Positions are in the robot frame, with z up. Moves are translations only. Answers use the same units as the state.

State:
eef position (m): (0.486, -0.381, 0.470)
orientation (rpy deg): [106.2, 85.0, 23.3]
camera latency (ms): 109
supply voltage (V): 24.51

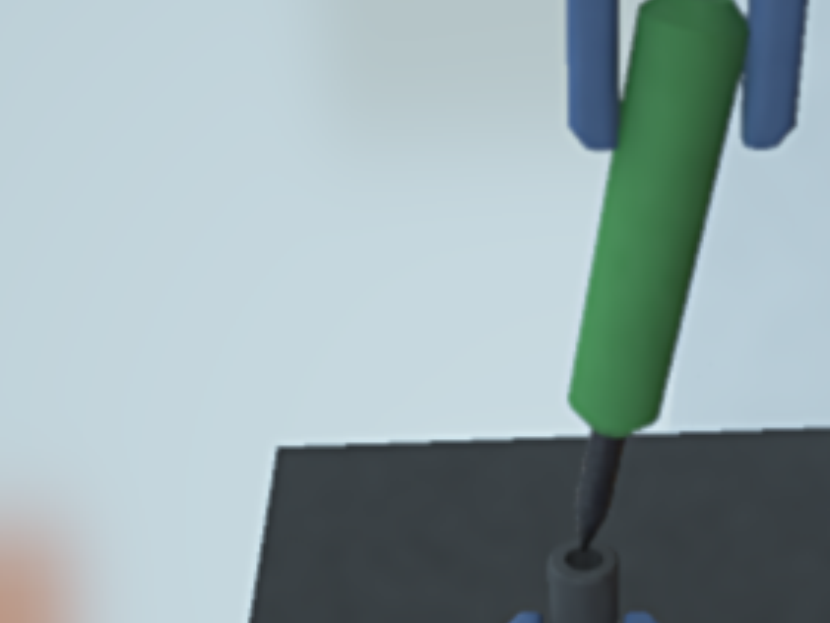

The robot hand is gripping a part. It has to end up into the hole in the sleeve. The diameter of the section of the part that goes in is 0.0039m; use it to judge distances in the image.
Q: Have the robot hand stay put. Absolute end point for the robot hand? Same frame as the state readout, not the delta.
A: (0.486, -0.381, 0.470)
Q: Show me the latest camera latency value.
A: 109 ms
